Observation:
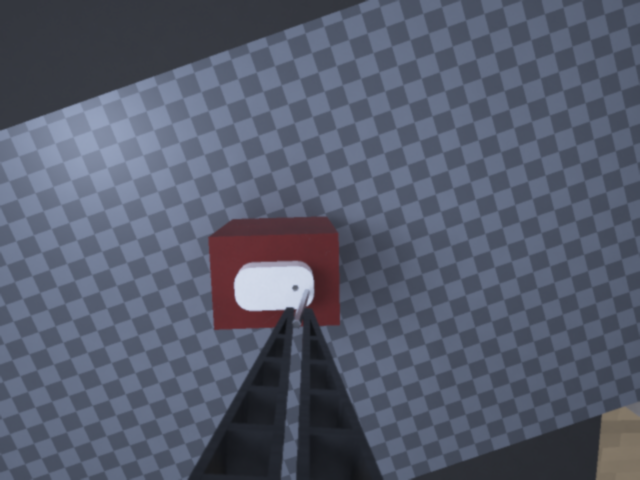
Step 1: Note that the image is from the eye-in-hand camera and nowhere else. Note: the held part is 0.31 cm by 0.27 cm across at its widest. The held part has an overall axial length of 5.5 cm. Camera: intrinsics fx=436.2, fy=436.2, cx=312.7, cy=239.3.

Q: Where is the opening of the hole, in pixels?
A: (295, 288)
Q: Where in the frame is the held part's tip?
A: (306, 291)
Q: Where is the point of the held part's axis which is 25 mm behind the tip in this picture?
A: (302, 304)
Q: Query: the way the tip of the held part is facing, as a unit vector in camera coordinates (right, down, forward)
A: [0.05, -0.07, 1.00]
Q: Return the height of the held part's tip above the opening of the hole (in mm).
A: 2 mm
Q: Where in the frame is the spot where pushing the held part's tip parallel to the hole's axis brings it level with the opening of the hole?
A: (306, 290)
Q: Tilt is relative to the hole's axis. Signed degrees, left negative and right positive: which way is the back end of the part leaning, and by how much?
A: -5°
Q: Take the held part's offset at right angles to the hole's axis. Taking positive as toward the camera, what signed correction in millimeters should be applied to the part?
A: +2 mm
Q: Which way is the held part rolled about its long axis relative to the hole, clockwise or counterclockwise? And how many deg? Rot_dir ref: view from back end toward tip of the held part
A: Unclear from this view: somewhere between 12° clockwise and 23° counterclockwise. I'd look again from closer, or from another side.
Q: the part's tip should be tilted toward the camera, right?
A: yes
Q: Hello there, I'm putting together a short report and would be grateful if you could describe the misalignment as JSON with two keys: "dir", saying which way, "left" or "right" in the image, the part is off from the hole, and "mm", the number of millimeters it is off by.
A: {"dir": "right", "mm": 5}
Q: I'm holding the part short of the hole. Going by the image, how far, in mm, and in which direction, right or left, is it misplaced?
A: 5 mm, right
